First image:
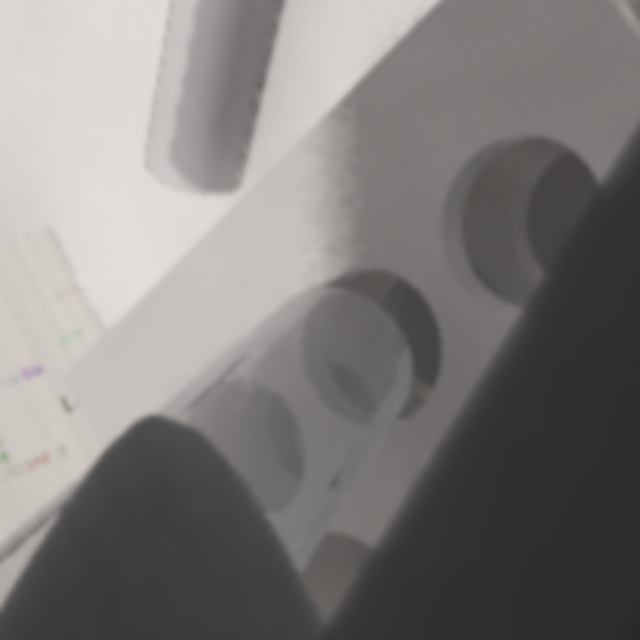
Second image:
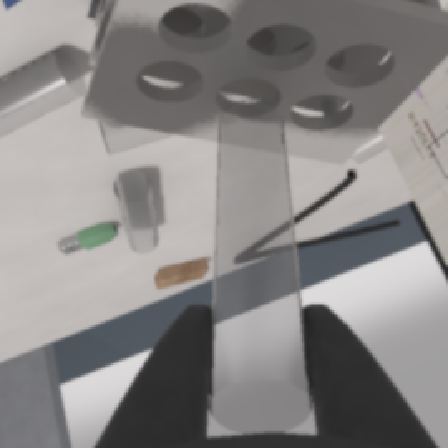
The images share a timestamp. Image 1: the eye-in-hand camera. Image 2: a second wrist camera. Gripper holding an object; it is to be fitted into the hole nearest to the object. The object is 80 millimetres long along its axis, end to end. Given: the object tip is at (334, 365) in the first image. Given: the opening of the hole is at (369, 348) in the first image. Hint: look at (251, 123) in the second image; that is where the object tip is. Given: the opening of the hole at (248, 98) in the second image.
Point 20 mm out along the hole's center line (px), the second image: (250, 159)
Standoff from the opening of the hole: 0.0089 m
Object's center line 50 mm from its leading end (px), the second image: (256, 269)
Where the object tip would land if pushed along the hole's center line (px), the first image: (372, 355)

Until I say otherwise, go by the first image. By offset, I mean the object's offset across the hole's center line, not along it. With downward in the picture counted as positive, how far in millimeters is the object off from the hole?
+0.9 mm

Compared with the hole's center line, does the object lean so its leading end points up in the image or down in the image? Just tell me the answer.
Up

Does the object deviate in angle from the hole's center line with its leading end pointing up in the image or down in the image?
Up
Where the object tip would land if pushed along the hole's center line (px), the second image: (250, 96)

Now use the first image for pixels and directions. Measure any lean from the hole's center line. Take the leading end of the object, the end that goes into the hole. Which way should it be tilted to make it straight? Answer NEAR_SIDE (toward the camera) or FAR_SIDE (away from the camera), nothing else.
NEAR_SIDE
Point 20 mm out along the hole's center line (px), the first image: (277, 369)
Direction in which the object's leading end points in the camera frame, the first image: [0.30, -0.36, 0.88]
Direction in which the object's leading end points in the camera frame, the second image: [0.01, -0.56, 0.83]

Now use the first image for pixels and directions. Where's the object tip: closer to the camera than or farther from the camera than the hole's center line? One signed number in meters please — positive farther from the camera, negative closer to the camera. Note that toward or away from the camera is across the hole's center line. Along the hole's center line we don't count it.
-0.0002
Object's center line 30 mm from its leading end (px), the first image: (254, 458)

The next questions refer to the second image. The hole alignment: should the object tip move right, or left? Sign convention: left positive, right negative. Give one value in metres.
+0.0005
